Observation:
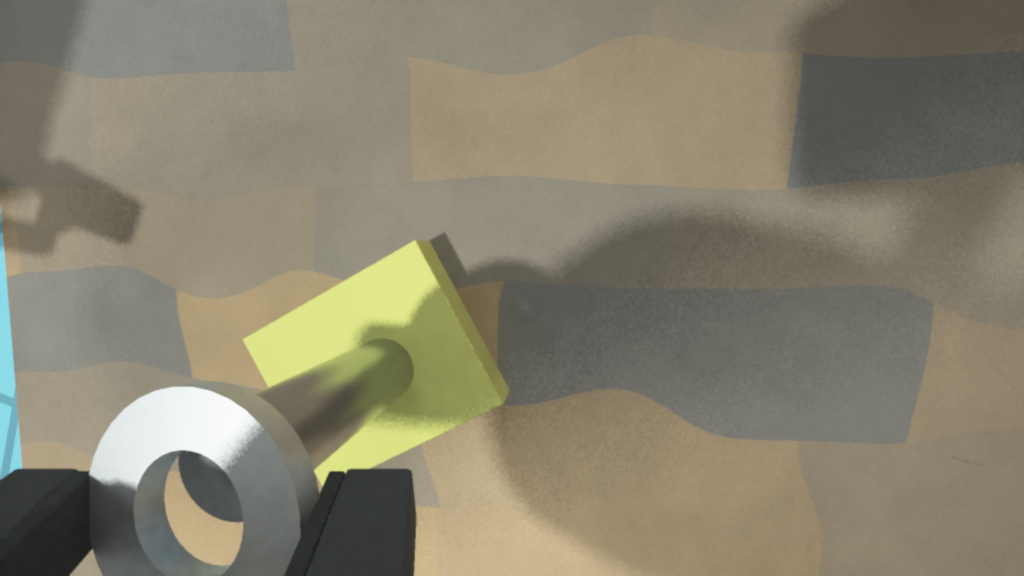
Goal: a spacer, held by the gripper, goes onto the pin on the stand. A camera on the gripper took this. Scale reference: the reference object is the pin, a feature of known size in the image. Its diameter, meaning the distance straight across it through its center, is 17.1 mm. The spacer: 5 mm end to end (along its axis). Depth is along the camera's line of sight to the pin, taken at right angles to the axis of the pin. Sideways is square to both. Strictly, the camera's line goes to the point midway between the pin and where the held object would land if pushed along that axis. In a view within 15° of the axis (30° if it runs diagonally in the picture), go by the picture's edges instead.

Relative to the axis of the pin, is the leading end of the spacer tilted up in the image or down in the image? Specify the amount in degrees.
Down, 7°
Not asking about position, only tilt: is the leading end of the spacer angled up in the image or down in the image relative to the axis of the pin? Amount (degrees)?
Down, 7°
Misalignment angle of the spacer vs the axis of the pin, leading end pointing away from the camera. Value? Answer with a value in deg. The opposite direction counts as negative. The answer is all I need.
-1
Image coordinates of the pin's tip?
(228, 468)
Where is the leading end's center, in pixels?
(215, 502)
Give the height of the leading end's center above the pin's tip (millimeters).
4 mm
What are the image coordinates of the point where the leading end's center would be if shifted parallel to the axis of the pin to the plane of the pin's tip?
(236, 487)
